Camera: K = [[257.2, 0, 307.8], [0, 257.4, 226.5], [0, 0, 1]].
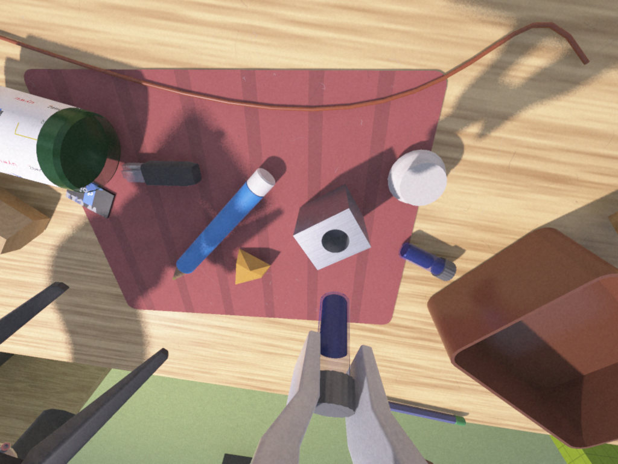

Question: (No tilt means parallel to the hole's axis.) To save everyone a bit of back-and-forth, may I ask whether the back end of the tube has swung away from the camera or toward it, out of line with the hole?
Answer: Away
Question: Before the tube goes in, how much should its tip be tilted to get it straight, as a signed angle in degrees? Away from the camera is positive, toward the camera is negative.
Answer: +12°
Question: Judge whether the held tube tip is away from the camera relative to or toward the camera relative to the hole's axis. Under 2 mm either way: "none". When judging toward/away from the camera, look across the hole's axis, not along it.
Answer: none
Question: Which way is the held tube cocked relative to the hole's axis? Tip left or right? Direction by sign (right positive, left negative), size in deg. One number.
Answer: 3
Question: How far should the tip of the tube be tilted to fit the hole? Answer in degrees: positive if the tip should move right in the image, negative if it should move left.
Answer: -3°
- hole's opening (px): [335, 241]
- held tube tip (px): [335, 299]
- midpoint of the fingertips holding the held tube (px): [331, 358]
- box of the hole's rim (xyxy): [321, 229, 349, 252]
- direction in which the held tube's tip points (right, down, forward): [0.11, -0.66, 0.74]
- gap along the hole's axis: 47.0 mm
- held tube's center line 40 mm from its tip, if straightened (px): [337, 394]
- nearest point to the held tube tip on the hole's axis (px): [337, 298]
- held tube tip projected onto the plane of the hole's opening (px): [333, 241]
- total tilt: 13°
